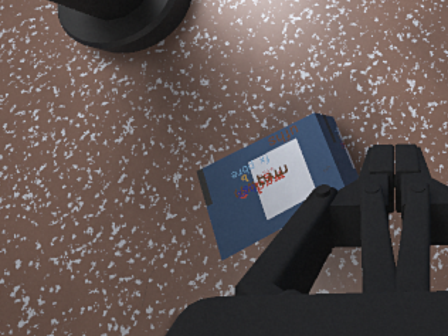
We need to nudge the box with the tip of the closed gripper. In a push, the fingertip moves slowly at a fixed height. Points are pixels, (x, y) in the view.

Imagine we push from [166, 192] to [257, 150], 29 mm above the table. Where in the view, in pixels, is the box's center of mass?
[288, 174]

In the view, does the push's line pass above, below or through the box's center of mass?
Above it

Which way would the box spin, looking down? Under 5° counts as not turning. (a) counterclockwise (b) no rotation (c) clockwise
c
